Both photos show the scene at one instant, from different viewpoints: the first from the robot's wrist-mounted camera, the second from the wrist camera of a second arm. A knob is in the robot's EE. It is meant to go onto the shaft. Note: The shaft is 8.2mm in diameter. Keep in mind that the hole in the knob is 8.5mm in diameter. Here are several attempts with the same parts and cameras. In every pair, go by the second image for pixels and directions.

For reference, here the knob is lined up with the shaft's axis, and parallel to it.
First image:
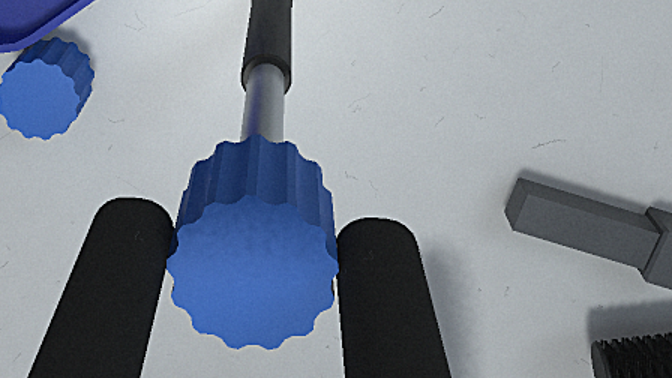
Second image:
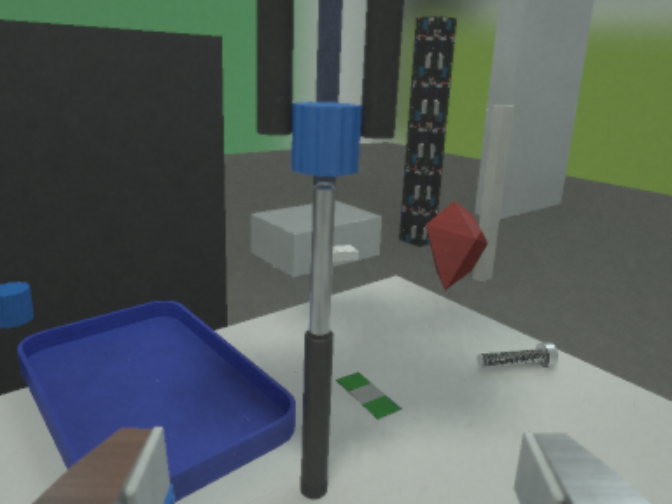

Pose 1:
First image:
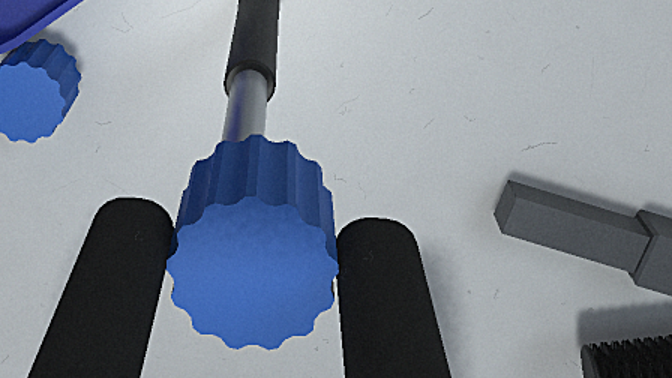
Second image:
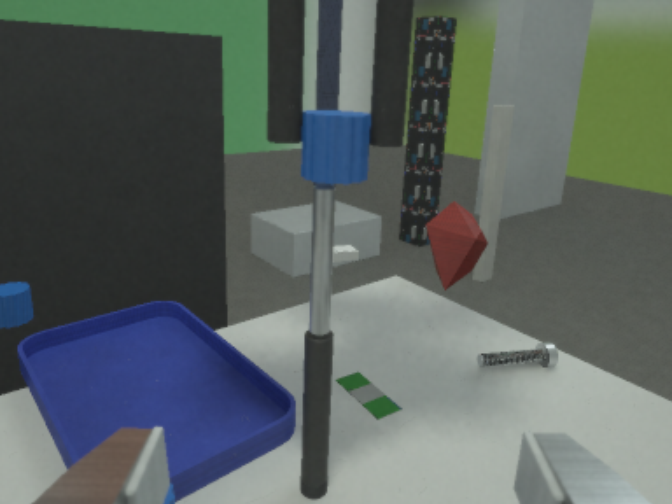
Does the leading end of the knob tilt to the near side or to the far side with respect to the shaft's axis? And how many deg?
0°
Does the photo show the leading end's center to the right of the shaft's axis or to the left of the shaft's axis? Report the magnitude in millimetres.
3.5 mm right
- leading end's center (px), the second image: [334, 177]
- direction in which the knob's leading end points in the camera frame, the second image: [-0.04, 0.96, 0.27]

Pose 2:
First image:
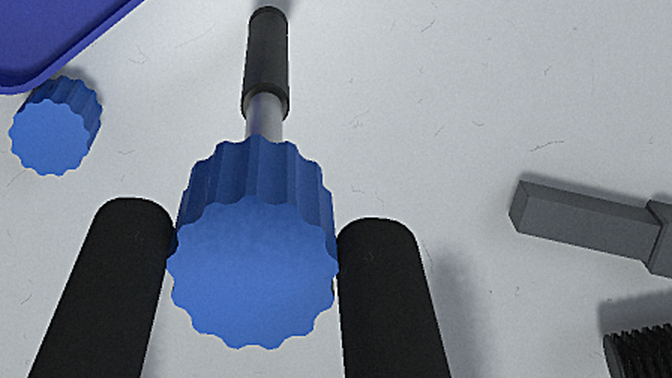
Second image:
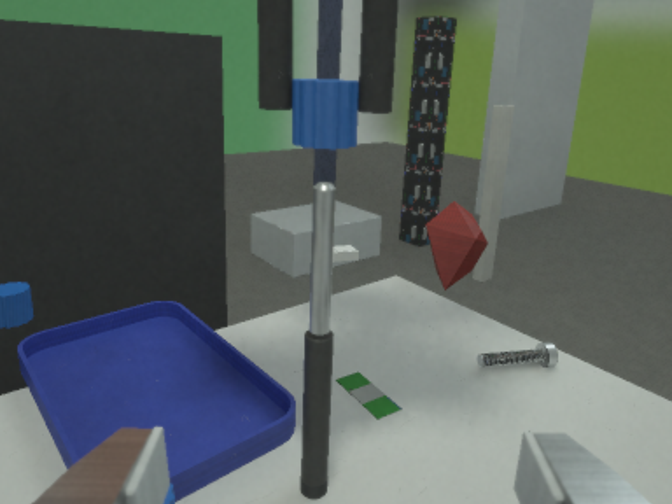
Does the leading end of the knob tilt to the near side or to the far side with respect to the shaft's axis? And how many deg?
0°
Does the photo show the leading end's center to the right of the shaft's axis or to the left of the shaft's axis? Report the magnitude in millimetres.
0.5 mm left
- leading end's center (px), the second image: [324, 144]
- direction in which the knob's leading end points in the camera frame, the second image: [-0.03, 0.96, 0.28]

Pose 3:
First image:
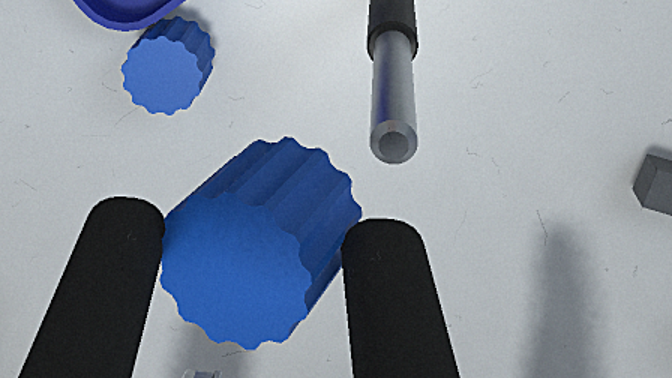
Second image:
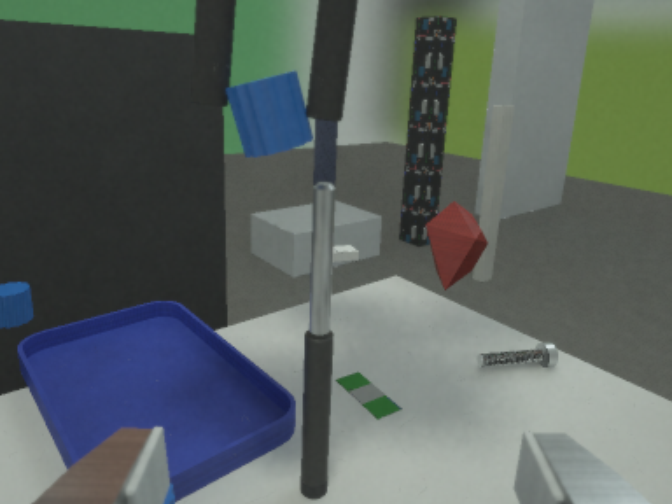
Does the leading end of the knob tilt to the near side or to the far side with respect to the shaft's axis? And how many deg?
0°
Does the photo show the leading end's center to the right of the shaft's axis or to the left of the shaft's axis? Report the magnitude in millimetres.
16.3 mm left
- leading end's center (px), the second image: [279, 147]
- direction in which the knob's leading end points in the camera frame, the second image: [0.23, 0.93, 0.28]

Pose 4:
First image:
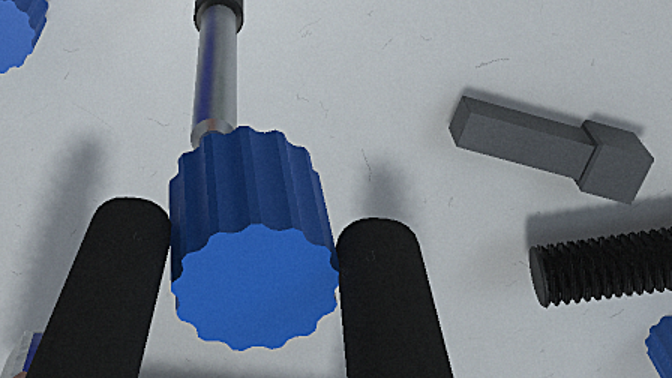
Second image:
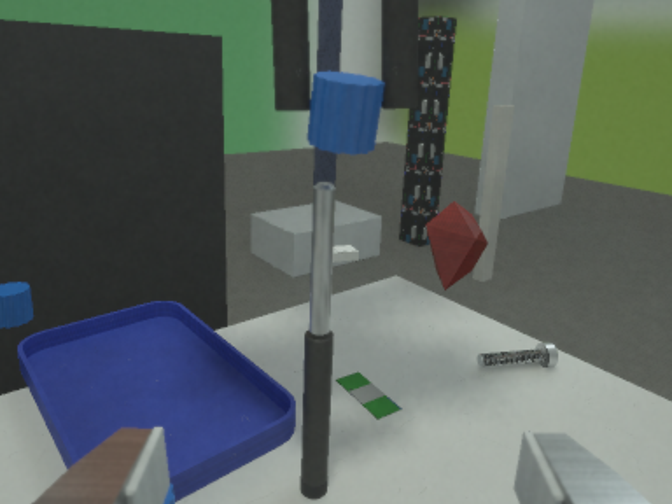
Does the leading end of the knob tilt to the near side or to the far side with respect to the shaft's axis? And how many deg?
8° to the far side
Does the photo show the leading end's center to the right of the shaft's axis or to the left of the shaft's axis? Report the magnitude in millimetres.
5.3 mm right
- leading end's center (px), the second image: [340, 143]
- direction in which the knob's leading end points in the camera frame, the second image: [-0.12, 0.91, 0.40]

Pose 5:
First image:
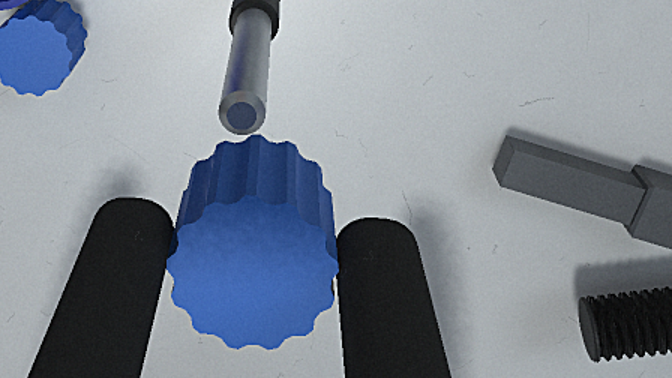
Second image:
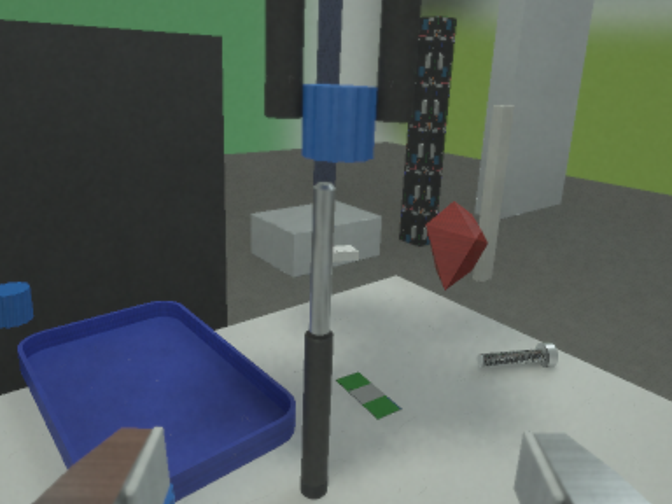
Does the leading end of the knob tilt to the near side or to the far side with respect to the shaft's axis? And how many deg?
0°
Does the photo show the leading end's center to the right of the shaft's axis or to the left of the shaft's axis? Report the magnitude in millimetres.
4.2 mm right
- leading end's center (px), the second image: [337, 156]
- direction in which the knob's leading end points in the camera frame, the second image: [-0.04, 0.96, 0.27]
